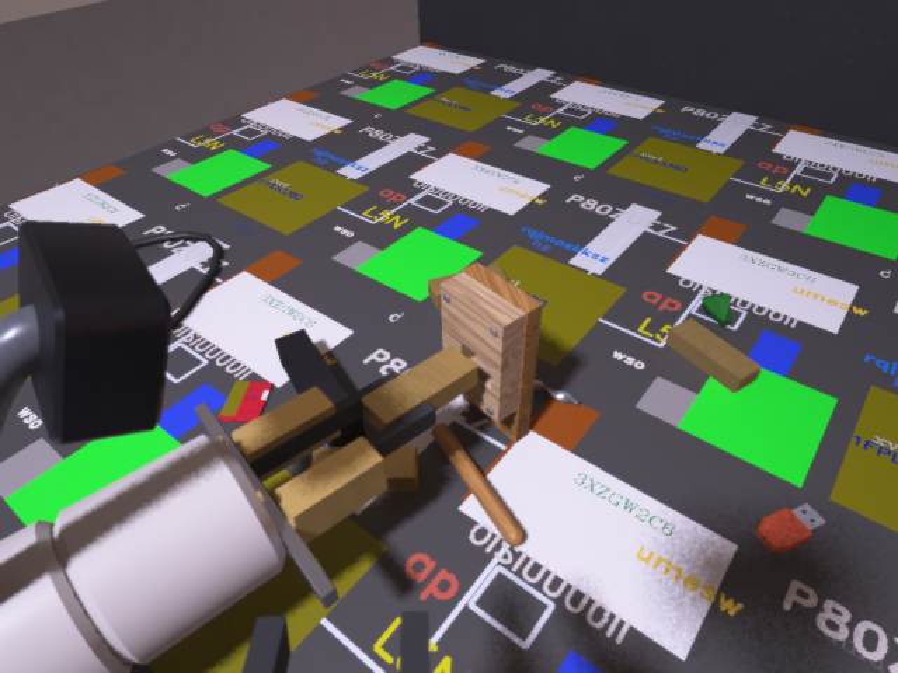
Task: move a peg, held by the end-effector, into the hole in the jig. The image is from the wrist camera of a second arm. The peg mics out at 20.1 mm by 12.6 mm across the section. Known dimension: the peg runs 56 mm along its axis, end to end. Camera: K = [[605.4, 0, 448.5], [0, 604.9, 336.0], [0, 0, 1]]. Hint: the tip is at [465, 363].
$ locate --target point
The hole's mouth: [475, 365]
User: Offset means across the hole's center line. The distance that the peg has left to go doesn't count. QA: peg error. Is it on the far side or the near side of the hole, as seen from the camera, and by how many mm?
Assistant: Near side, 4.2 mm

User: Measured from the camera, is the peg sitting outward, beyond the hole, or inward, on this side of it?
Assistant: Inward

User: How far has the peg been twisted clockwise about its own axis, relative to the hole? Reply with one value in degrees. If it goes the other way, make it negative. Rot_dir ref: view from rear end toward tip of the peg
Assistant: 0

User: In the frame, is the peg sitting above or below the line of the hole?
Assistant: Above
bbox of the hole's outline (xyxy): [460, 342, 491, 387]
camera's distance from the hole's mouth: 31.1 cm
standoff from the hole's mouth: 6.9 mm
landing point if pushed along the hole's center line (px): [475, 357]
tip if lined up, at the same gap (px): [465, 371]
